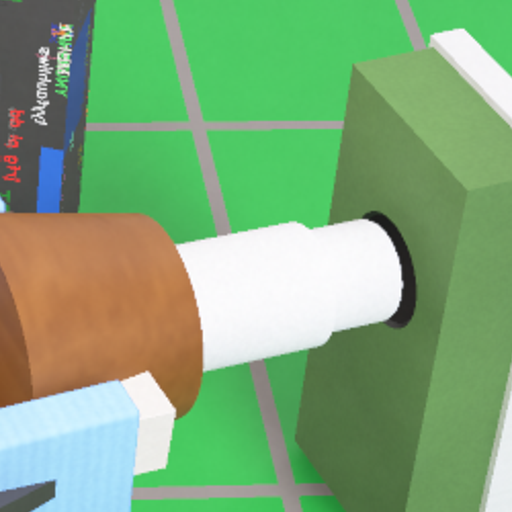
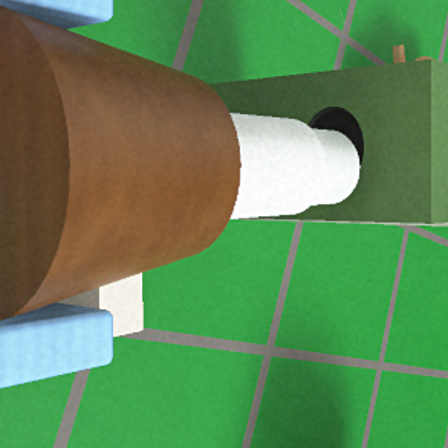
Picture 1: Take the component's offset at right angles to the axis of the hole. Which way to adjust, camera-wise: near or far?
Far.

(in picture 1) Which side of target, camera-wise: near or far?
Near.

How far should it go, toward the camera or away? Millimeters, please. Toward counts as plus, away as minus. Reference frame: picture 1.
-6.7 mm

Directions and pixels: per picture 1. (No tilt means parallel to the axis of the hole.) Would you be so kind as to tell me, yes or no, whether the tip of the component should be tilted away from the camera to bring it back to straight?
No

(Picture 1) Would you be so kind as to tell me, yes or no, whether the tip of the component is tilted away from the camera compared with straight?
Yes
